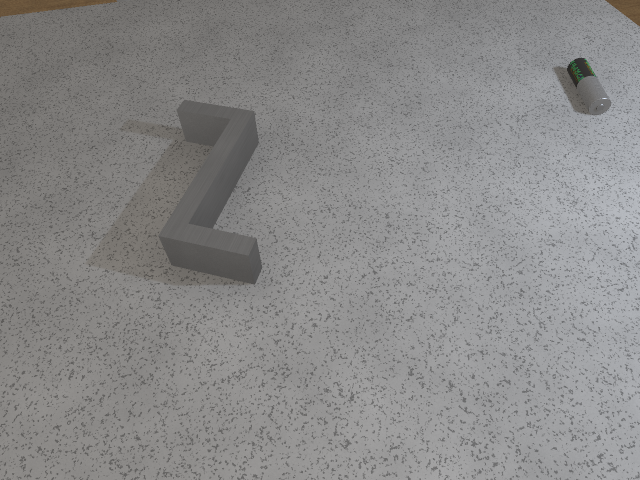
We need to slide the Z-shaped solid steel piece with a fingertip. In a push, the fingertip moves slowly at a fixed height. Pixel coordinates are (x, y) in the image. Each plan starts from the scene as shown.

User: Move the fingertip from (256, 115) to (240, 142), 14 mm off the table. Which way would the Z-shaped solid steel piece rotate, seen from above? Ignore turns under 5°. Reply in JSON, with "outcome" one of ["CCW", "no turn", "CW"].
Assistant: {"outcome": "no turn"}

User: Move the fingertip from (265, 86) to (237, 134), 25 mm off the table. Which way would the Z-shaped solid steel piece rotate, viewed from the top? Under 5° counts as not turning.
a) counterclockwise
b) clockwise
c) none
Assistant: c

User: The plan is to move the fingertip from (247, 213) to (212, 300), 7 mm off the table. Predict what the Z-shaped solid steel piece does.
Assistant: It slides, and turns clockwise by about 10° (seen from above).
